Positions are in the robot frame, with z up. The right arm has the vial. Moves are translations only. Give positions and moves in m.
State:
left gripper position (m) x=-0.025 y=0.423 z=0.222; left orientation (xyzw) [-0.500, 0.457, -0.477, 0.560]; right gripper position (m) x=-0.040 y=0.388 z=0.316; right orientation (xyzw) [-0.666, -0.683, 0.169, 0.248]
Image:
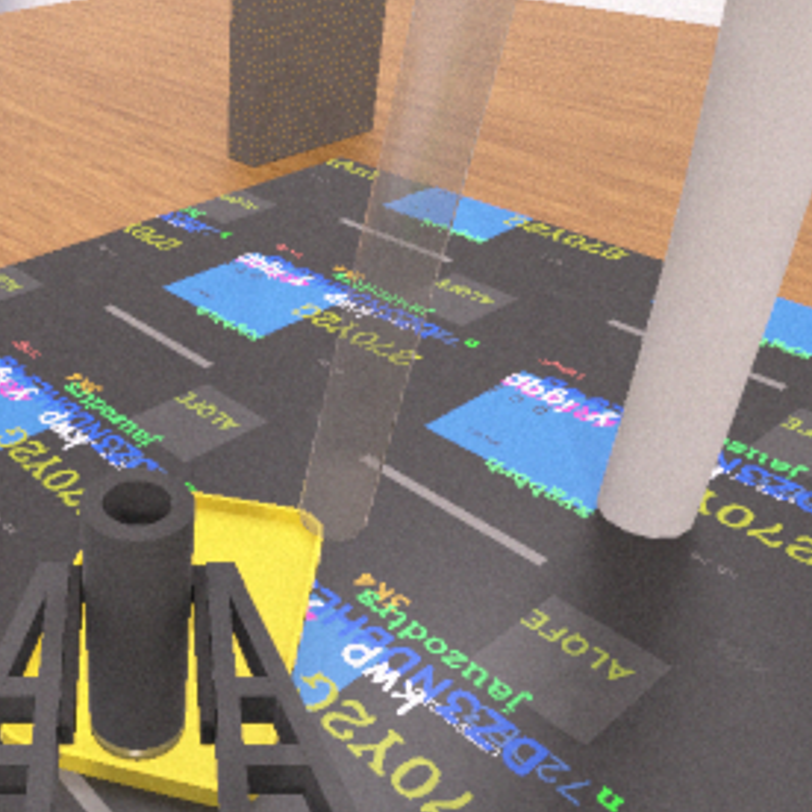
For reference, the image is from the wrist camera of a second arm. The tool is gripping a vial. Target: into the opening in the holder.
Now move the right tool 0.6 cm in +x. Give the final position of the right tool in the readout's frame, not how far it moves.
x=-0.034 y=0.388 z=0.316
